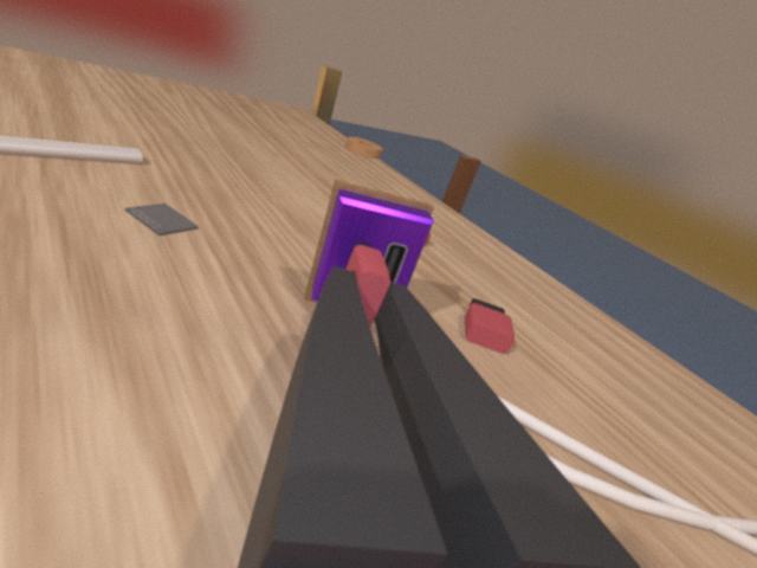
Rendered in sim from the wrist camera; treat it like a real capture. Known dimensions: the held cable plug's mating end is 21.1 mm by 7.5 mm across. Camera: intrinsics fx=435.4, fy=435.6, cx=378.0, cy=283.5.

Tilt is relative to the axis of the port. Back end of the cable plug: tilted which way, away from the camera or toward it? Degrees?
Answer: Toward the camera, 3°
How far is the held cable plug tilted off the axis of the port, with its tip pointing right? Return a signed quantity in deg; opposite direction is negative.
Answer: -2
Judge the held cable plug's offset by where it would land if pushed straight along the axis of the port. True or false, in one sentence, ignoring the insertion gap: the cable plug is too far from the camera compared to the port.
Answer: False, it is not too far from the camera.
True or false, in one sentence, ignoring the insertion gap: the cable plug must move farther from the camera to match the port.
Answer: True, it must move farther from the camera.
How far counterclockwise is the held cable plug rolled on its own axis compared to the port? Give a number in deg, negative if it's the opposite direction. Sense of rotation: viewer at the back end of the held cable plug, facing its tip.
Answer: -5
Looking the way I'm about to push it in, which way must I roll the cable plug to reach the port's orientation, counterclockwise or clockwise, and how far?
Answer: Counterclockwise, 5°.
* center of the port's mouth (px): [391, 265]
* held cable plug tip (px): [356, 262]
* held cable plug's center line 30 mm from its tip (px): [364, 295]
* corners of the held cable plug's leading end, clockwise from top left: [356, 238], [372, 243], [356, 284], [340, 280]
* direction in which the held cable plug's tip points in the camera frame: [-0.15, -0.47, 0.87]
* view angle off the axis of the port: 31°
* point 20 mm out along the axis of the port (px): [399, 288]
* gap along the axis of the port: 7 mm
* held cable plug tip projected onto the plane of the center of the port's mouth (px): [354, 254]
